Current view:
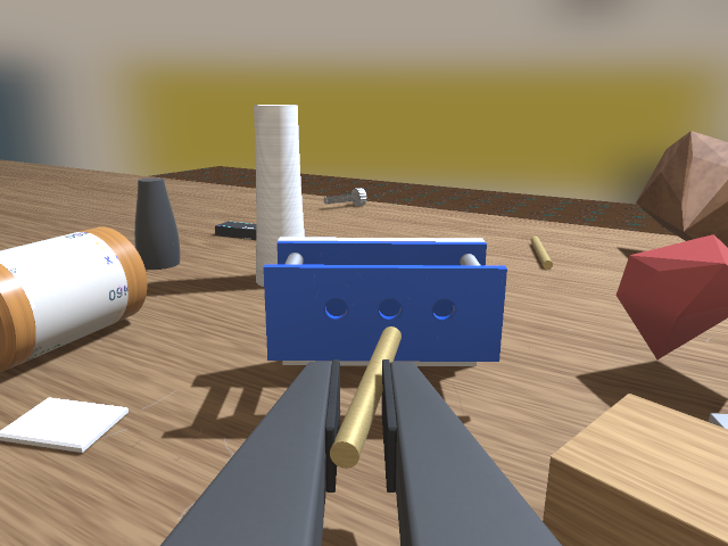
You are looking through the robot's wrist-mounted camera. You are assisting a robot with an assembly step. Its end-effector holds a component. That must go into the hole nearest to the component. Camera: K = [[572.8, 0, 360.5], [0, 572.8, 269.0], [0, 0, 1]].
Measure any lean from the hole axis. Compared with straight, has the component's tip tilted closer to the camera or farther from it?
Farther from the camera.
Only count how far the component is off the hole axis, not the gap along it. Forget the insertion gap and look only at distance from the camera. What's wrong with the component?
Too far from the camera.
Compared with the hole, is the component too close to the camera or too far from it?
Too far
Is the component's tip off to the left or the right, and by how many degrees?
The right, 10.8°
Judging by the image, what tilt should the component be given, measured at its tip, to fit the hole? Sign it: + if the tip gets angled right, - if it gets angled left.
-10.8°
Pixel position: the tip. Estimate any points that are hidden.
(391, 335)
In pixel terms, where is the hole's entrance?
(390, 310)
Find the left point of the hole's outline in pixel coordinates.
(379, 311)
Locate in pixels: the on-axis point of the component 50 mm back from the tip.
(349, 442)
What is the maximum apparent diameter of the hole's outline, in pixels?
22 px
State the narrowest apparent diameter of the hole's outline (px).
20 px
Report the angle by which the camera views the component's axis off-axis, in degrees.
22.9°
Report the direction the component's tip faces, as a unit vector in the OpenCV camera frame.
[0.19, -0.25, 0.95]
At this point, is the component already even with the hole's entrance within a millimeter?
No
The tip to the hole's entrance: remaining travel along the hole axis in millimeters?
11.7 mm
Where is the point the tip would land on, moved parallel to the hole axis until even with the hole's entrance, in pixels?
(389, 318)
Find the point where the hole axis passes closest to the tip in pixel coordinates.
(392, 327)
